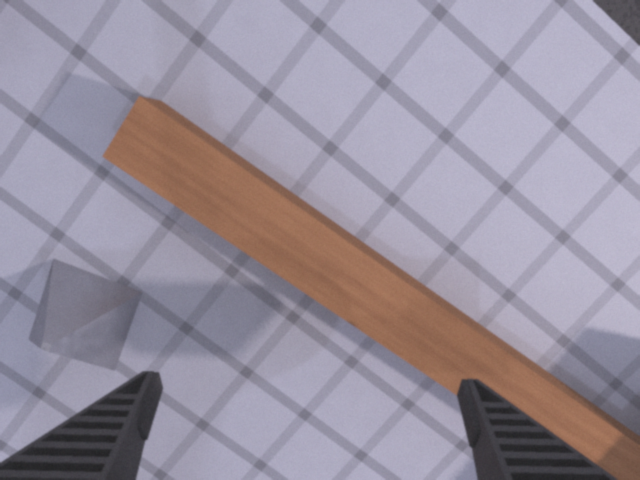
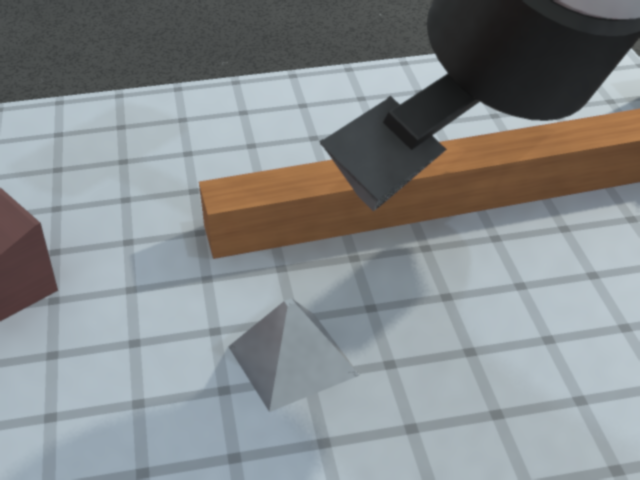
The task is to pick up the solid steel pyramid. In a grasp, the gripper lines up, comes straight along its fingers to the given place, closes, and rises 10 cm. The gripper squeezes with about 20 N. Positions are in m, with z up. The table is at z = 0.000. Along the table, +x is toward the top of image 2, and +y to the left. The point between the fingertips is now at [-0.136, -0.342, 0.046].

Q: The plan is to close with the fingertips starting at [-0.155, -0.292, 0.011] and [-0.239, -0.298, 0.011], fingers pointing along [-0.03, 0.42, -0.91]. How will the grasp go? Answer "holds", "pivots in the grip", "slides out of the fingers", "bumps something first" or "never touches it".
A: slides out of the fingers
